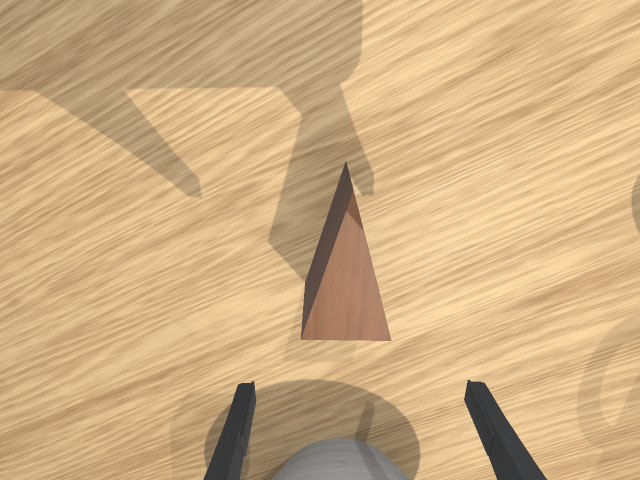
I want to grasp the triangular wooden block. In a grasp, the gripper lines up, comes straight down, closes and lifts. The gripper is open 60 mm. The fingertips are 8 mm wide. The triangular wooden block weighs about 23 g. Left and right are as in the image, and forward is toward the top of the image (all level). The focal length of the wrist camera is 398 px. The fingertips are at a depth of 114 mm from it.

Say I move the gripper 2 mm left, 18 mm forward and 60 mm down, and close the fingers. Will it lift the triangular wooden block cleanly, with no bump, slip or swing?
Yes.
